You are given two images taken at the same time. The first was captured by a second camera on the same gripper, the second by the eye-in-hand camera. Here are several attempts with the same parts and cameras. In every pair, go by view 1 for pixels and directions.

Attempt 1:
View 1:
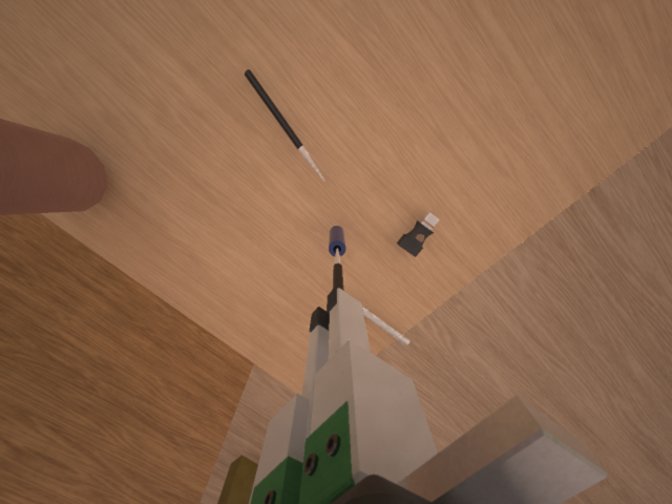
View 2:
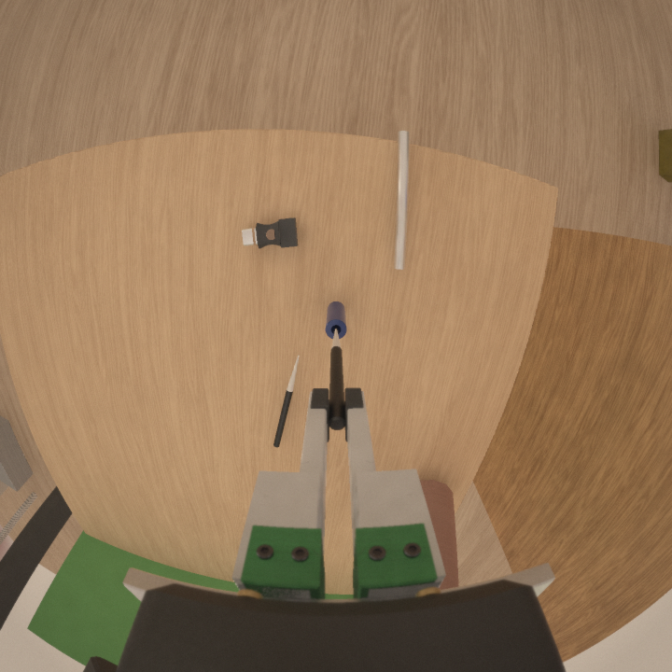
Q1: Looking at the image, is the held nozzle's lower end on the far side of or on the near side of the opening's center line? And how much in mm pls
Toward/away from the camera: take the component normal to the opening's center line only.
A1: 0.0 mm
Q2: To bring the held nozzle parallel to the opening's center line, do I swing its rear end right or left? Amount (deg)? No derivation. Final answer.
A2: right, 0.2 deg
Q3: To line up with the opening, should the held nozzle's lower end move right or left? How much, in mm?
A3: left, 0.1 mm
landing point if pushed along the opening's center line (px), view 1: (337,249)
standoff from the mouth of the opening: 0.2 mm

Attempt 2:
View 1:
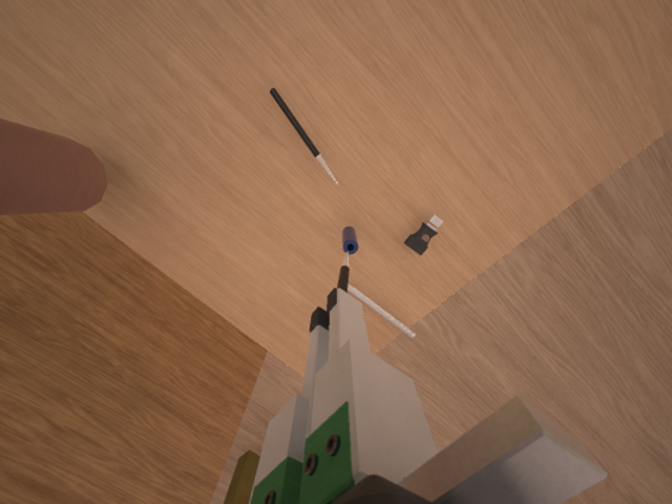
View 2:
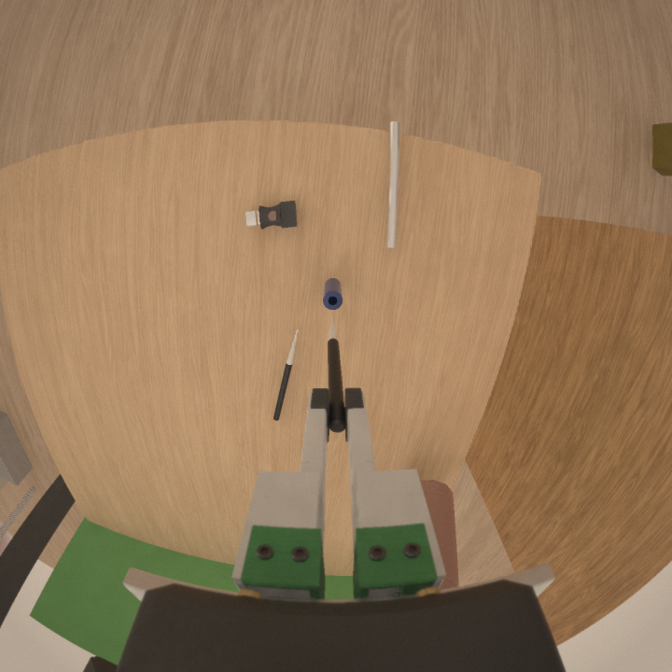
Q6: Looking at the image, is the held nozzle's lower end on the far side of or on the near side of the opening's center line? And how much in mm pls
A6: near side, 4.8 mm
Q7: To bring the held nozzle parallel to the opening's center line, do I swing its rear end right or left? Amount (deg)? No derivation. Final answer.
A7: right, 3.7 deg
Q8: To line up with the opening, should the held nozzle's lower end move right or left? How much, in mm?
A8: right, 3.7 mm
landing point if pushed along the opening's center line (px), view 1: (346,243)
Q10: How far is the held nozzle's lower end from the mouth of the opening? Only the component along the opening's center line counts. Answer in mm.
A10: Hard to tell at this size: roughly 20 to 48 mm. A closer look would settle it.
